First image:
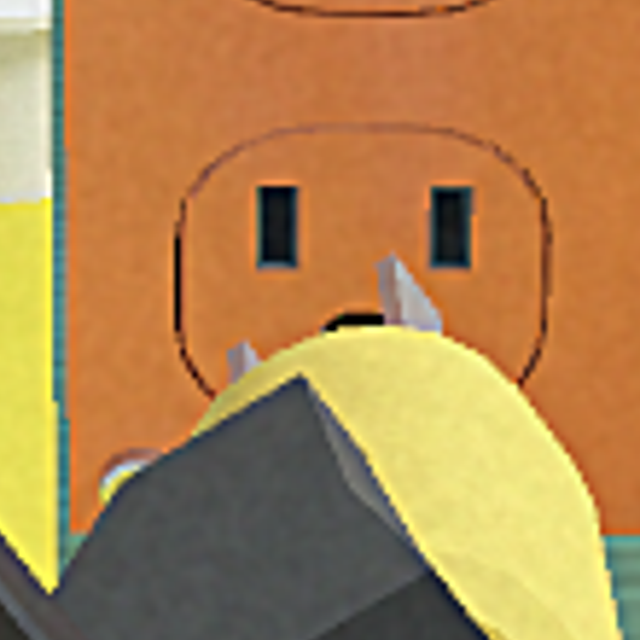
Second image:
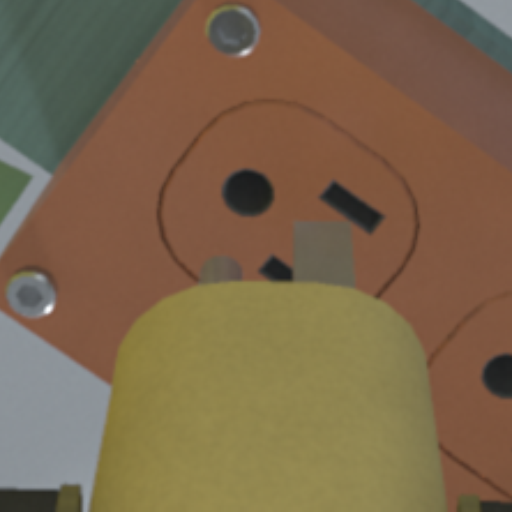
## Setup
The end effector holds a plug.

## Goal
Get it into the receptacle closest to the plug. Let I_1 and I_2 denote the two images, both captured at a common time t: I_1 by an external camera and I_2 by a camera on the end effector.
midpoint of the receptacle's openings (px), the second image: [287, 220]
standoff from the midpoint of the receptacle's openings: 10.8 mm
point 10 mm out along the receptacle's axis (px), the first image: [365, 372]
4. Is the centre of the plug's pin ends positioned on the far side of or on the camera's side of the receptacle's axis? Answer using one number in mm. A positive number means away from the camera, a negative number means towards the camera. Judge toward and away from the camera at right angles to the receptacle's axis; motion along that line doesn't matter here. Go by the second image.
+0.4
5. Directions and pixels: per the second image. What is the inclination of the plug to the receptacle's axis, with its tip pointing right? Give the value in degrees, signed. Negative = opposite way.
-8
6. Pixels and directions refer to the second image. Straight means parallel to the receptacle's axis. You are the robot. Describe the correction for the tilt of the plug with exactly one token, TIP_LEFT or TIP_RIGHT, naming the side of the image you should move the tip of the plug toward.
TIP_RIGHT
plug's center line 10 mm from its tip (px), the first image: [381, 455]
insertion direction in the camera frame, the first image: [0.00, -0.55, 0.83]
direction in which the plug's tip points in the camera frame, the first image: [-0.04, -0.41, 0.91]
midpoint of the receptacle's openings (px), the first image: [362, 282]
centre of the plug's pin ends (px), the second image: [273, 271]
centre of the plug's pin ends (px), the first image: [371, 380]
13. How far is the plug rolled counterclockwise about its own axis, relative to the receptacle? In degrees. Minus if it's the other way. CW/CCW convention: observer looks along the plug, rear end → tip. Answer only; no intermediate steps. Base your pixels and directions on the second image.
+33
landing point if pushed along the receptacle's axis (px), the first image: [368, 283]
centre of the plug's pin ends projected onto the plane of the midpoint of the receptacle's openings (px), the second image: [284, 222]
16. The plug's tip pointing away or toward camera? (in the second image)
toward
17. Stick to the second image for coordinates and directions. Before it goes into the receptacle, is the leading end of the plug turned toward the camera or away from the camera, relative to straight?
toward
